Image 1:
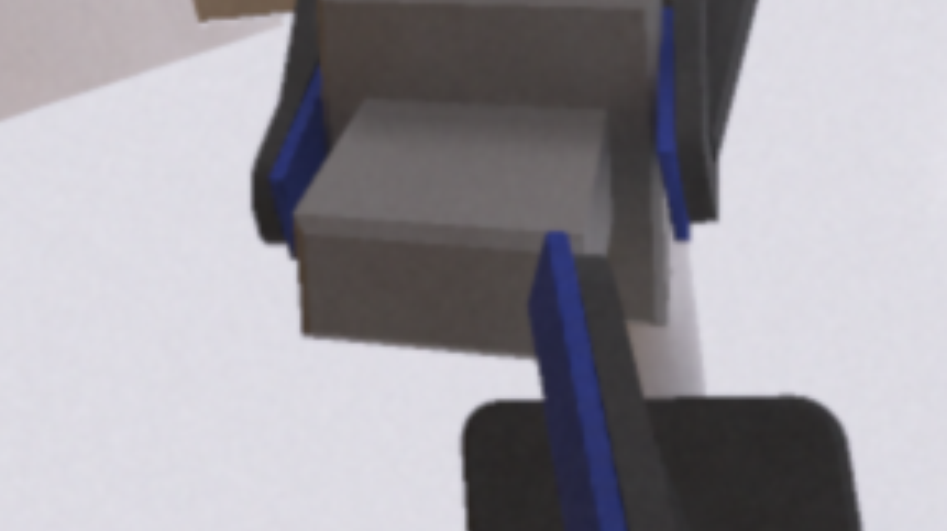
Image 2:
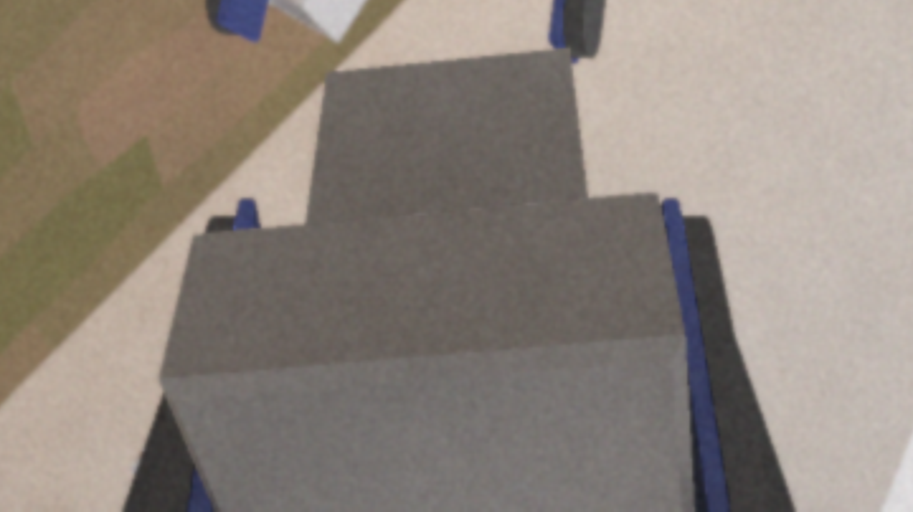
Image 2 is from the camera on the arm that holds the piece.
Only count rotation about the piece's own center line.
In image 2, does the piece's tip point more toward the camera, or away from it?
away

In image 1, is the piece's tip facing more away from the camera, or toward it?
toward

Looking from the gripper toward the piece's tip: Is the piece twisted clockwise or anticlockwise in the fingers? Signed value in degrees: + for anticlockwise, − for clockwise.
8
